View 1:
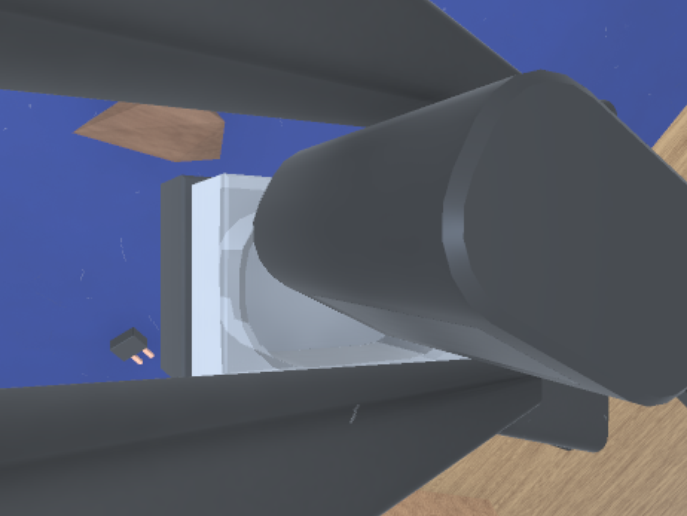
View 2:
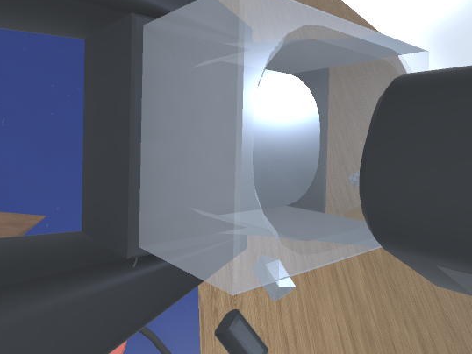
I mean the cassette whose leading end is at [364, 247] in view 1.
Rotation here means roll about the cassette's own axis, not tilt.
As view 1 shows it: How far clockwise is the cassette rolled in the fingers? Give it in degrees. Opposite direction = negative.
+26

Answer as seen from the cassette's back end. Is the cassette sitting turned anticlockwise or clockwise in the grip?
Clockwise

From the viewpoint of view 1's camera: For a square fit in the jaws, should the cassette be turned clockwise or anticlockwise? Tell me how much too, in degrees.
Anticlockwise, 26°
